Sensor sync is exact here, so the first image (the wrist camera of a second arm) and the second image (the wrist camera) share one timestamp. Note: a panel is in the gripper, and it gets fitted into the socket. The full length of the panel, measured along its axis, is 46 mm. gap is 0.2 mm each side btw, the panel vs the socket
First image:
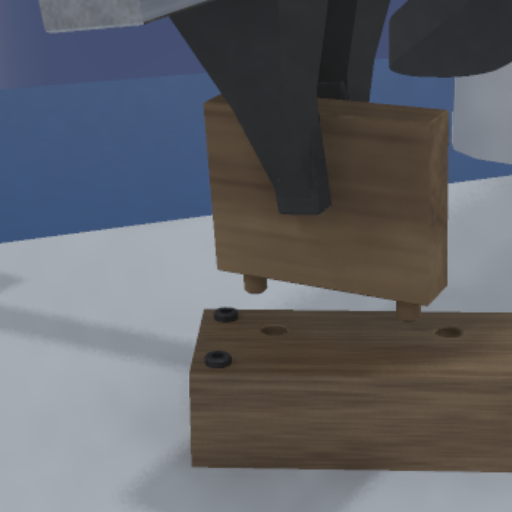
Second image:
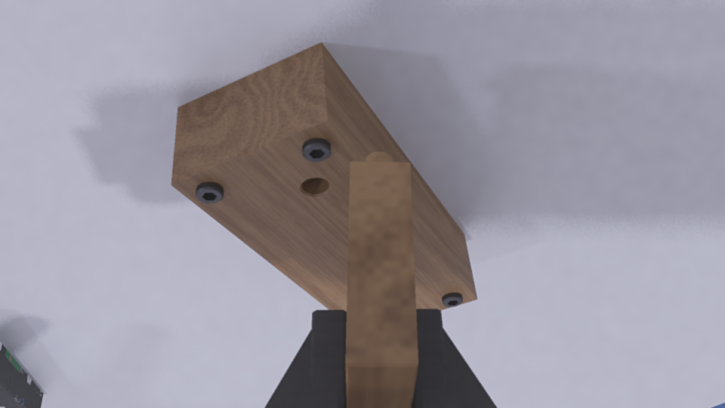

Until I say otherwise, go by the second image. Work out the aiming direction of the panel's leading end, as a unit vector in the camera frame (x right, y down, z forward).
[0.01, -0.80, 0.60]
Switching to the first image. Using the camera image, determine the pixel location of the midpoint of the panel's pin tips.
[329, 303]
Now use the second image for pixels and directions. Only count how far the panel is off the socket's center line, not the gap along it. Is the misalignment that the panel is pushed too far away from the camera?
No
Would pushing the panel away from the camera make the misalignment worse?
No
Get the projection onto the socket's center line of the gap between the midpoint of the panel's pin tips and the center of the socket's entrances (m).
0.003 m
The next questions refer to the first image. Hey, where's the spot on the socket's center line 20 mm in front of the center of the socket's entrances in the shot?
[364, 244]
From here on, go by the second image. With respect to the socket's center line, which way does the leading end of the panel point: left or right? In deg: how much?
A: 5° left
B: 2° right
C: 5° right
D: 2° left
C
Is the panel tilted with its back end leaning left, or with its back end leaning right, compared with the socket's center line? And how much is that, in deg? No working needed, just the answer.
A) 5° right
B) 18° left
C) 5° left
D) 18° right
C
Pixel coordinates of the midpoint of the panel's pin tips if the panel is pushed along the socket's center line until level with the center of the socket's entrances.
[375, 204]
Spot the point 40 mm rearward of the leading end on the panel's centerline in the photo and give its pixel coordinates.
[377, 395]
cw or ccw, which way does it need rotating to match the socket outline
ccw
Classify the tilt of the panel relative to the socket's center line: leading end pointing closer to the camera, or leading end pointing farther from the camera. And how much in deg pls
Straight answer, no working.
Farther, 1°
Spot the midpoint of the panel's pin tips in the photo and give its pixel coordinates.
[376, 216]
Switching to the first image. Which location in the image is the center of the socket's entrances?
[361, 330]
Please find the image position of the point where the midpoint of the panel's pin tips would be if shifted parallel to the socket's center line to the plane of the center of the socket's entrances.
[329, 316]
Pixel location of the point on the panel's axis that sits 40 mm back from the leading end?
[323, 132]
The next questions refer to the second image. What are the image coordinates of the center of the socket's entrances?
[357, 230]
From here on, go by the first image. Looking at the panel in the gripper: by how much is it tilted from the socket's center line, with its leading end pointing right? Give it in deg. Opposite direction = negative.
3
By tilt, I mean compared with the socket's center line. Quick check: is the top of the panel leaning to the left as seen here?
Yes.
